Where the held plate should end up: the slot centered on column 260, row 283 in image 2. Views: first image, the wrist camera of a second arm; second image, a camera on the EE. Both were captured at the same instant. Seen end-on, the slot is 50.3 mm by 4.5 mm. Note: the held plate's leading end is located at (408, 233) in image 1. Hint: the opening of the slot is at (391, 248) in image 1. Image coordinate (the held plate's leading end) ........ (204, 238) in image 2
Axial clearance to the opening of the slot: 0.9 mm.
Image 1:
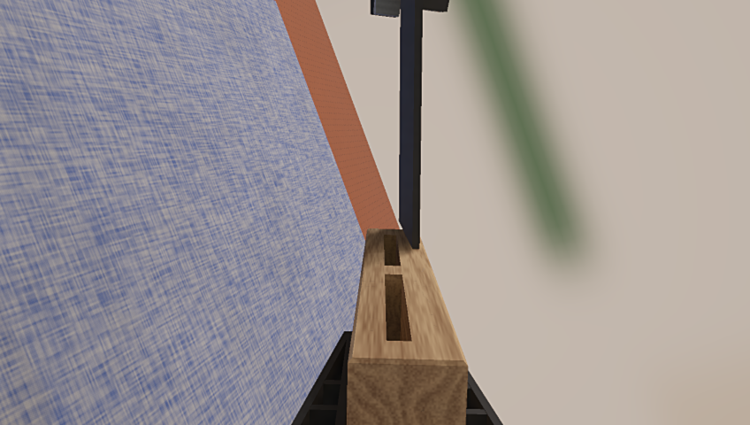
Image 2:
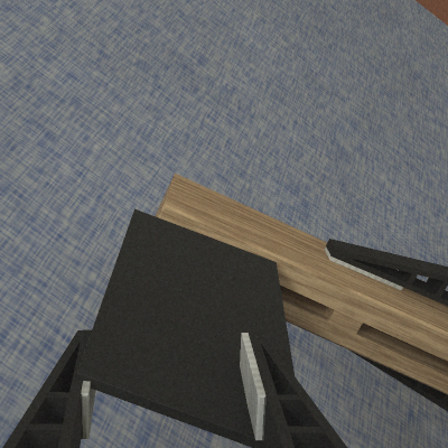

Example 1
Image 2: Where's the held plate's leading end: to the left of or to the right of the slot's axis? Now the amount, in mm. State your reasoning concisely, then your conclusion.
Tip at (204, 238), slot at (260, 283)
Gap along the axis ≈ 0.9 mm
Pushed straight in, it lands at (204, 237)
Its miss has a component of 57.4 px to the left
Scale that way ≈ 3.13 px/mm
Offset = 57.4 / 3.13 = 18.3 mm
=> 18.3 mm left

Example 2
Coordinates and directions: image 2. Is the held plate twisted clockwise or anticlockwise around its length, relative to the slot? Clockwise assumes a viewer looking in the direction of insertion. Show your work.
Across its tip, its midline runs from (133, 211) to (274, 265)
Matched to the slot, that would run from (135, 208) to (272, 268)
So it's rolled about 3° anticlockwise
=> anticlockwise

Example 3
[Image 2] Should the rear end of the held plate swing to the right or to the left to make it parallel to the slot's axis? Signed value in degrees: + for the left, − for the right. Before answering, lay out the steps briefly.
Tip at (204, 238)
50 mm back along its center line: (199, 307)
If it were straight, that would be at (195, 301)
The difference has a component of 3.8 px to the right
At about 3.9 px/mm, that's 3.8 / 3.9 = 1.0 mm
Its rear end leans asin(1.0 / 50) = 1° that way, so its tip points to the left
=> 1

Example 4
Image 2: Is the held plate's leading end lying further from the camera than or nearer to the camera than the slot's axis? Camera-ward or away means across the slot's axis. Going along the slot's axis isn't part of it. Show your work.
Image 2: tip at (204, 238), slot at (260, 283)
Image 1: tip at (408, 233), slot at (391, 248)
Let g be the gap along the axis, d the offset away from image 2's camera, and s the offset to the right in image 2
s ≈ -18.3 mm
In image 2 it looks -15.0 mm out along the axis: 0.37 g + 0.92 d + 0.09 s = -15.0
In image 1 it looks 5.2 mm out along the axis: 0.98 g - 0.08 d - 0.17 s = 5.2
Solving: g = 0.9 mm, d = -14.9 mm
=> nearer

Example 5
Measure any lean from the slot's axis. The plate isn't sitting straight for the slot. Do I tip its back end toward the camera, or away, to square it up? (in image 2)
Toward

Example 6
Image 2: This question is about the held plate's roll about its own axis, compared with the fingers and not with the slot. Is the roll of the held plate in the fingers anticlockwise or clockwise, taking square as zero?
clockwise
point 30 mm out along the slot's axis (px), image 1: (394, 152)
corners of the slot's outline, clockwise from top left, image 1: (383, 234), (396, 235), (400, 266), (384, 265)
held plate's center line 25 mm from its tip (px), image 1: (408, 162)
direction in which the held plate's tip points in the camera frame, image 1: [0.00, 0.99, 0.17]
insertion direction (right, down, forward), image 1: [-0.02, 0.99, 0.14]
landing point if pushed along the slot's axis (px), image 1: (407, 236)

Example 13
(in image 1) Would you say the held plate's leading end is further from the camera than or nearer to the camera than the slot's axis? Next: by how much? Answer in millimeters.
23.0 mm further

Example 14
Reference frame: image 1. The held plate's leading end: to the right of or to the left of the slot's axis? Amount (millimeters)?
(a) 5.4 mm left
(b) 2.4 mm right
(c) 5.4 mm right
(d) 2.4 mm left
c

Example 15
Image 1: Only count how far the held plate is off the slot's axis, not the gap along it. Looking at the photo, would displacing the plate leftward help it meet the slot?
Yes
